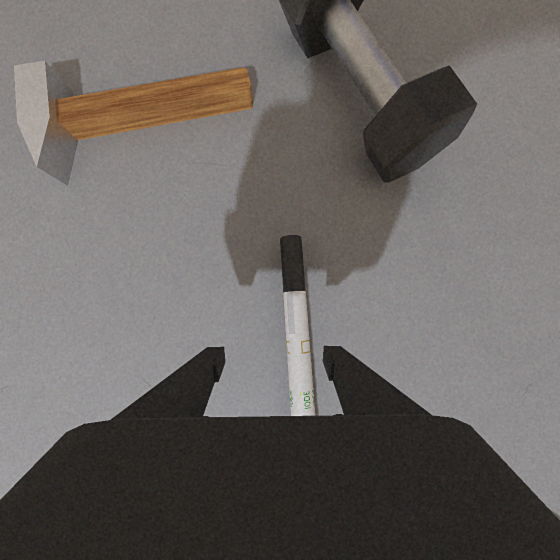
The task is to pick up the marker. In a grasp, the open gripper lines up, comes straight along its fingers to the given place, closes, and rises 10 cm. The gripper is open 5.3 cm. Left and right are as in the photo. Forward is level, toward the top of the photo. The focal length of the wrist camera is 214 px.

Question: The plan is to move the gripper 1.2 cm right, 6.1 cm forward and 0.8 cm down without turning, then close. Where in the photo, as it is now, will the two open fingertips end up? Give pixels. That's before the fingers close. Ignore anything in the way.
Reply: (251, 249) and (336, 248)

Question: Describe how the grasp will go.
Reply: The fingers miss it, and close on air.

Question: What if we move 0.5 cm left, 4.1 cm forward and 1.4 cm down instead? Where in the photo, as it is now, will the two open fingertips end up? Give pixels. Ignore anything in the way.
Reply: (225, 281) and (308, 281)

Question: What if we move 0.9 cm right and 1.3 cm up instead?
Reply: (237, 359) and (346, 358)

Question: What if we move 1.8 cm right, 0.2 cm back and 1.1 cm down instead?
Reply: (259, 353) and (348, 353)

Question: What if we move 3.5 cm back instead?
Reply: (222, 425) and (324, 423)

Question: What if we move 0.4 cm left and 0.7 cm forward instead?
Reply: (218, 341) and (316, 340)

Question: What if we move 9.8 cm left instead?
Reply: (39, 354) and (140, 353)
